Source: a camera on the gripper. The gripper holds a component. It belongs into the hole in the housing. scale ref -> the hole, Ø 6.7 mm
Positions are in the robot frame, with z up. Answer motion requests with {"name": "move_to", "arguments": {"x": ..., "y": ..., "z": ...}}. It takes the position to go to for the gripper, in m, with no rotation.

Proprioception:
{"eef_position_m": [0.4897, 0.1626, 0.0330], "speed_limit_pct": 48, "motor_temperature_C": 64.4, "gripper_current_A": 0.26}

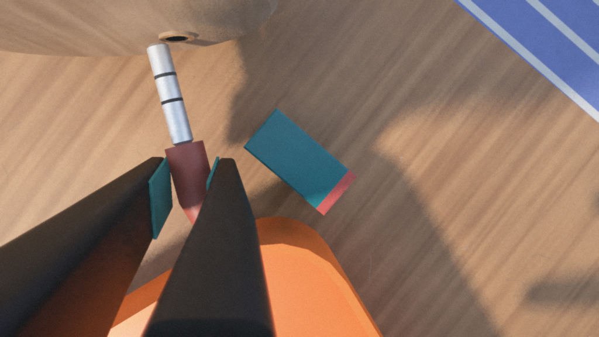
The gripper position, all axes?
[0.4897, 0.1626, 0.0330]
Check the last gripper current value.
0.26 A
